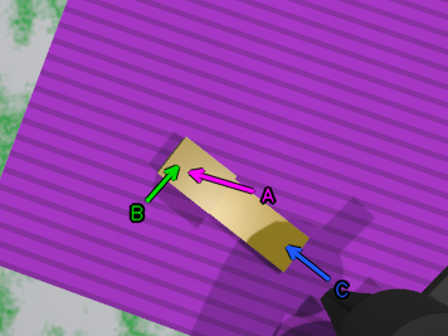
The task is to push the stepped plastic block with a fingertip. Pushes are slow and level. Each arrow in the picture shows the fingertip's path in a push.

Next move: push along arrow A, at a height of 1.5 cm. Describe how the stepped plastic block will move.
It slides, and turns counterclockwise by about 15° (seen from above).
